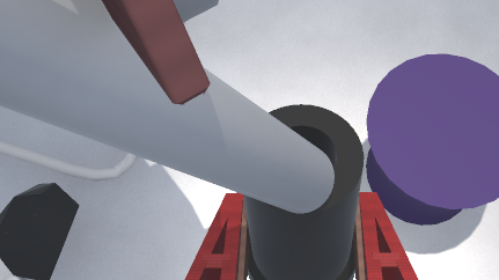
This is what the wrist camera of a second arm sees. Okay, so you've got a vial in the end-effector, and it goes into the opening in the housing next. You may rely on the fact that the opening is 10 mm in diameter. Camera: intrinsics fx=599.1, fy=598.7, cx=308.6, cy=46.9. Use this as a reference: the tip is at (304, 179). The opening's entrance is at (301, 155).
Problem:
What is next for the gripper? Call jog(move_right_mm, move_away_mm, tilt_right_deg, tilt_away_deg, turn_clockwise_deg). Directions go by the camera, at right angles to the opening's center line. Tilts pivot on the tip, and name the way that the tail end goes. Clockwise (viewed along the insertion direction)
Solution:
jog(-0.4, 4.9, 20, 18, 0)
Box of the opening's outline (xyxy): [265, 125, 336, 187]
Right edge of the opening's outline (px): (336, 155)
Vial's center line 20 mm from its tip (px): (239, 146)
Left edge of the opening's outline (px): (265, 155)
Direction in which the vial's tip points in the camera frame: [0.33, 0.37, 0.87]
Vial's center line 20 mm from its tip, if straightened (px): (305, 88)
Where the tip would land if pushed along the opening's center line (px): (304, 186)
